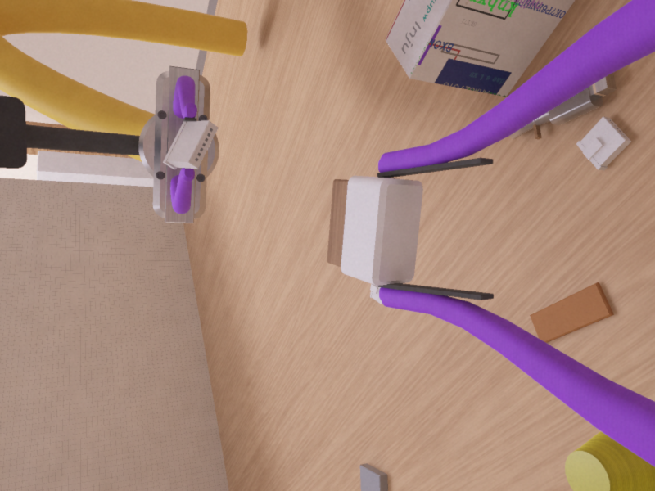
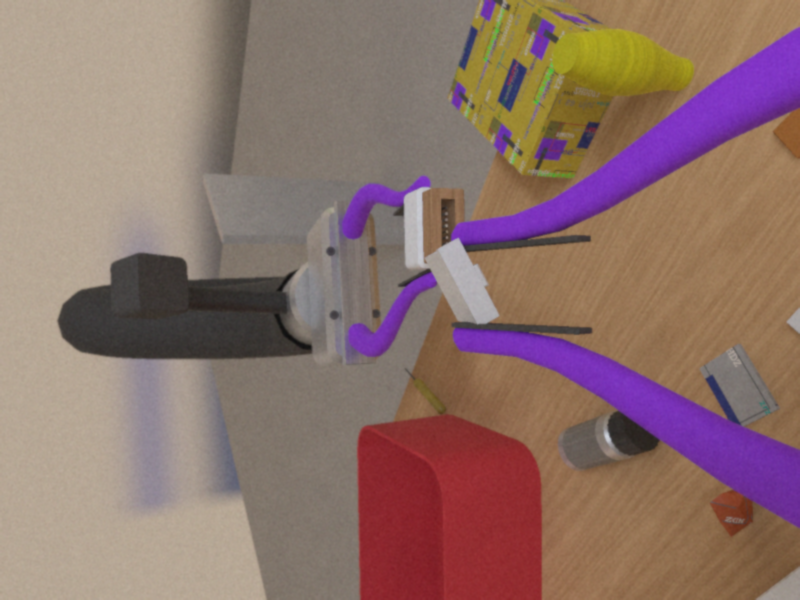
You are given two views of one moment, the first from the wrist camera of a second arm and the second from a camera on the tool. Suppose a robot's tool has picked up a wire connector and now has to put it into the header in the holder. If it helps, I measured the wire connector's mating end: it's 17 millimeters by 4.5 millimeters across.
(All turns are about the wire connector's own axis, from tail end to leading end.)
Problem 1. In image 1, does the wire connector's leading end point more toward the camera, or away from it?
toward

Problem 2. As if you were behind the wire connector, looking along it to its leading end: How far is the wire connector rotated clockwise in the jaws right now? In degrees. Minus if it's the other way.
-27

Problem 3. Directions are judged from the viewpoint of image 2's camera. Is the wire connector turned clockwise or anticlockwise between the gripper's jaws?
anticlockwise

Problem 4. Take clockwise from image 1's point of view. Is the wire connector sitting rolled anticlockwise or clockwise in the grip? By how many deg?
clockwise, 27°
